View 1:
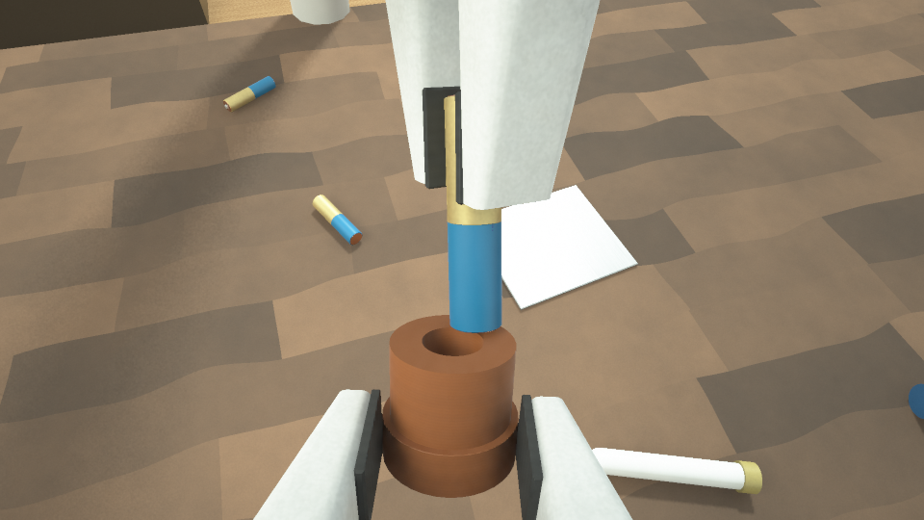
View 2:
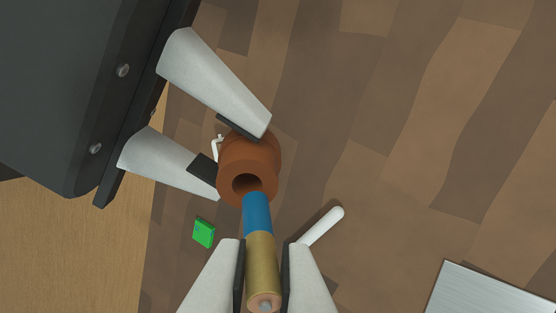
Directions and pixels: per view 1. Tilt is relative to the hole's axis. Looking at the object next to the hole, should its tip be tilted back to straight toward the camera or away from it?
Its tip should be tilted back away from the camera.
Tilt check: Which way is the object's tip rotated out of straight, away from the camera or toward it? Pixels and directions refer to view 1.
The tip is rotated 5° toward the camera.
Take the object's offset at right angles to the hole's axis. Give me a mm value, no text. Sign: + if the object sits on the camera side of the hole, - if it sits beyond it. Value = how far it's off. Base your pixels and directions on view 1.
-6.2
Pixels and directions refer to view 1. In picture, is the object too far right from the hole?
Yes
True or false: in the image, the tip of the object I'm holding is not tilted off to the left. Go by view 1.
True
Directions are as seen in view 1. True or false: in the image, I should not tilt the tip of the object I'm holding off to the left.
False
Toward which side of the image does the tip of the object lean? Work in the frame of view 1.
Right
